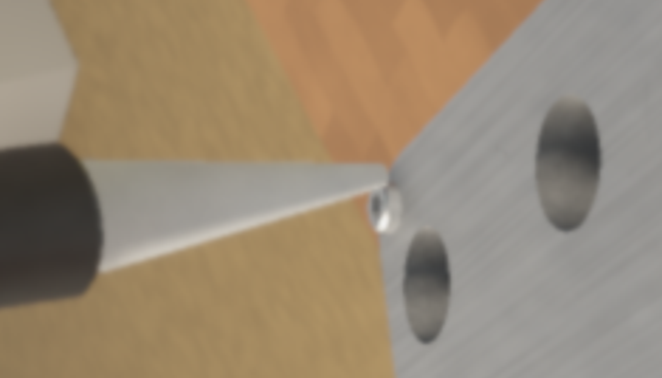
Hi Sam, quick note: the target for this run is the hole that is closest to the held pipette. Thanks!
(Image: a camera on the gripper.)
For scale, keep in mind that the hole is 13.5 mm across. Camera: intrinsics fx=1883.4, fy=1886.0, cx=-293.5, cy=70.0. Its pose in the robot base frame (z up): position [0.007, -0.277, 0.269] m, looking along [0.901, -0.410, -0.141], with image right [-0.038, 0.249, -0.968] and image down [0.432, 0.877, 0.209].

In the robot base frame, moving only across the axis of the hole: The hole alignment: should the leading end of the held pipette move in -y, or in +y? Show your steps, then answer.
Move down in the image ≈ -2.1 mm, along [0.41, 0.88, 0.26]
Move away from the camera ≈ -1.5 mm, along [0.91, -0.39, -0.12]
y: -2.1 × 0.88 + -1.5 × -0.39 = -1.3 mm
Answer: -y
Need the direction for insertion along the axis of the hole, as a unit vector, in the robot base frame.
[0.00, 0.29, -0.96]
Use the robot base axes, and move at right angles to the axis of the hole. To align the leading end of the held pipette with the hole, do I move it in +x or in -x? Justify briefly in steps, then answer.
Move down in the image ≈ -2.1 mm, along [0.41, 0.88, 0.26]
Move away from the camera ≈ -1.5 mm, along [0.91, -0.39, -0.12]
x: -2.1 × 0.41 + -1.5 × 0.91 = -2.2 mm
Answer: -x
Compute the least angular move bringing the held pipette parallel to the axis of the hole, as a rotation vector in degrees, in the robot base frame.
[14, 7, 2]
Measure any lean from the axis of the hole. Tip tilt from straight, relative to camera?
12° away from the camera.
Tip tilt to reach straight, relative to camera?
12° toward the camera.
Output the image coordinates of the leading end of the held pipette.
(381, 175)
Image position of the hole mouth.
(566, 163)
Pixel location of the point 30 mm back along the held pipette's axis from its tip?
(100, 214)
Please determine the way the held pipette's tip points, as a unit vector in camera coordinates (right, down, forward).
[0.97, -0.11, 0.23]
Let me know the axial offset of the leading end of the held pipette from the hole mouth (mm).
17.5 mm
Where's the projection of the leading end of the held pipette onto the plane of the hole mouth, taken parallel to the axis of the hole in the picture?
(559, 184)
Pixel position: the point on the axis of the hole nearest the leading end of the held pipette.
(388, 153)
